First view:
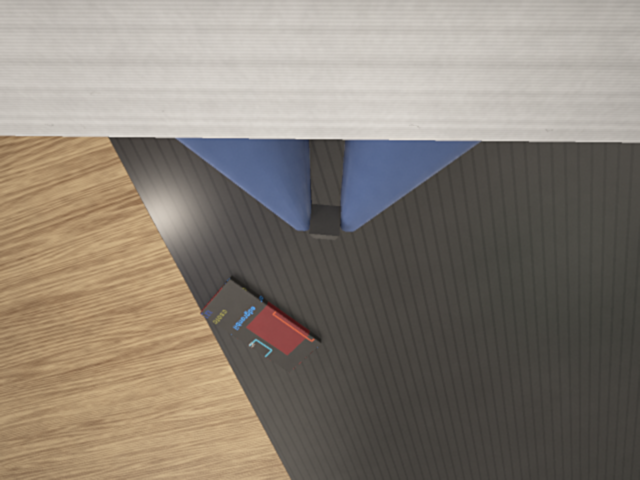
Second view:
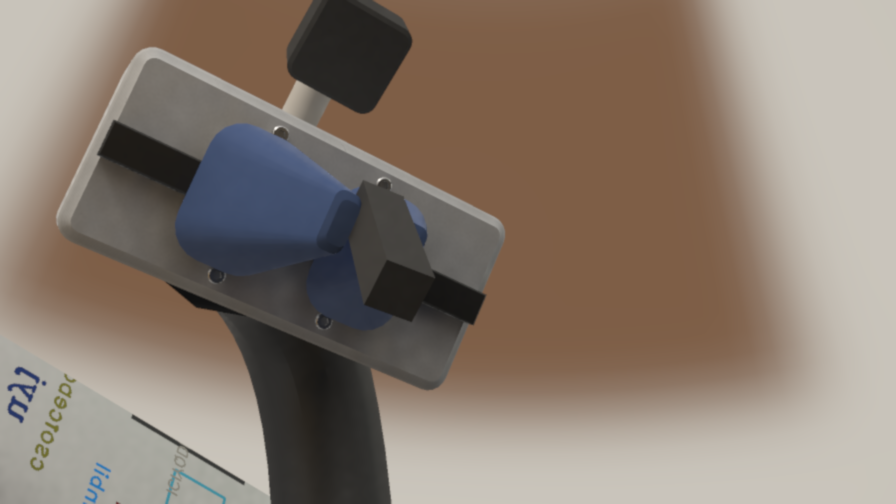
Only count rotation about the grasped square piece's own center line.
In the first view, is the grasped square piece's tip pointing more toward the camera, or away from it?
away

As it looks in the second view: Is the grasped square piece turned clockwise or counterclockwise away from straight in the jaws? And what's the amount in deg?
counterclockwise, 4°

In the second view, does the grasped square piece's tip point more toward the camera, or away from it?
toward

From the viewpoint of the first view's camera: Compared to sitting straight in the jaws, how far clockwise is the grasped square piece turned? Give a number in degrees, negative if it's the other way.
4
